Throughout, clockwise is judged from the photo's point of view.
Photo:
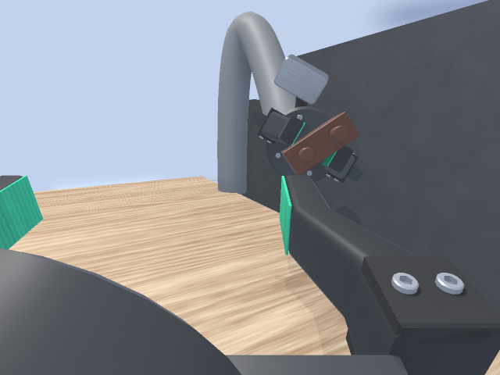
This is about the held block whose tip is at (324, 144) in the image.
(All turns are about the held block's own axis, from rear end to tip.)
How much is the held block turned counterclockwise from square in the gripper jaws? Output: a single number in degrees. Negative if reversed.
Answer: -27
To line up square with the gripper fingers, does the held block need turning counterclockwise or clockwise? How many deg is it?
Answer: counterclockwise, 27 degrees
